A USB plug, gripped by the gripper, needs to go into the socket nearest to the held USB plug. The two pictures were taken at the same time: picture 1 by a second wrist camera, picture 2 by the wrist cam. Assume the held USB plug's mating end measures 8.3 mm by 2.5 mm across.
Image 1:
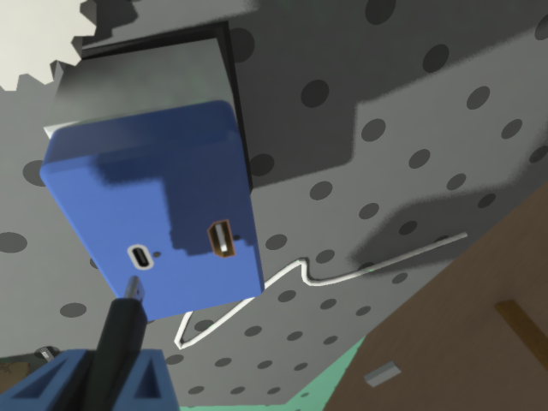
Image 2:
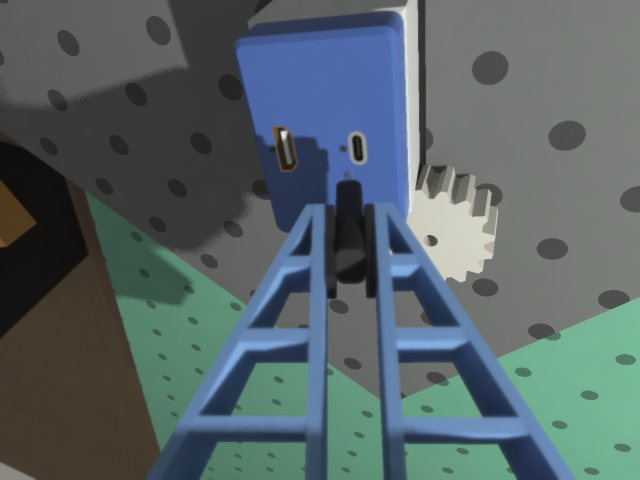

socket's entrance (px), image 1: (140, 257)
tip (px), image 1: (137, 284)
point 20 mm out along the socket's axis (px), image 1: (138, 321)
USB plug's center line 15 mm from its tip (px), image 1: (121, 341)
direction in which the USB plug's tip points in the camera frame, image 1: [0.00, -0.70, 0.72]
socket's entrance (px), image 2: (357, 148)
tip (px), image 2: (348, 182)
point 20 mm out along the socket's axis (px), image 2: (344, 185)
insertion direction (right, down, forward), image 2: [0.24, -0.63, 0.74]
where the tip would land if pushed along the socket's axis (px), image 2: (356, 160)
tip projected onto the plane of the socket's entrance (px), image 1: (139, 247)
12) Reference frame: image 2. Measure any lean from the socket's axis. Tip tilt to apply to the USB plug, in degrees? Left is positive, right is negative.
-11°
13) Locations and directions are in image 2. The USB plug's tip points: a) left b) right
a
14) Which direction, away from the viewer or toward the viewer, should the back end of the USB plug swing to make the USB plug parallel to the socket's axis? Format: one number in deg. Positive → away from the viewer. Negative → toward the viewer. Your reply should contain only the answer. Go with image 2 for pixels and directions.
4
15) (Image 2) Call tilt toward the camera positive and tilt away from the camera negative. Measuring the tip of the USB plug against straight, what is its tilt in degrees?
-4°
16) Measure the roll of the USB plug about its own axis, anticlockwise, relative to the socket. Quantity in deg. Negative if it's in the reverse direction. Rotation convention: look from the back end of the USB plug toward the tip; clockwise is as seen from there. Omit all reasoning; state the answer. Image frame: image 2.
-5
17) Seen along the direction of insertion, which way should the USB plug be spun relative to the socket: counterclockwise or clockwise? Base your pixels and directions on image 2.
It should be spun counterclockwise.
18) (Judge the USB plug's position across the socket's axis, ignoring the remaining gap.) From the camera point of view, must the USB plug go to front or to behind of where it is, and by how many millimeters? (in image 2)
To front, 4 mm
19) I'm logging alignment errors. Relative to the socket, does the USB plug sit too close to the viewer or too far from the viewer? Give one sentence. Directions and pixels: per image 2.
It sits too far from the viewer.
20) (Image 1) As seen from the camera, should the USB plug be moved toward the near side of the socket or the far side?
far
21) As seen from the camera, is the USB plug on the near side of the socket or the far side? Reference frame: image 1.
near
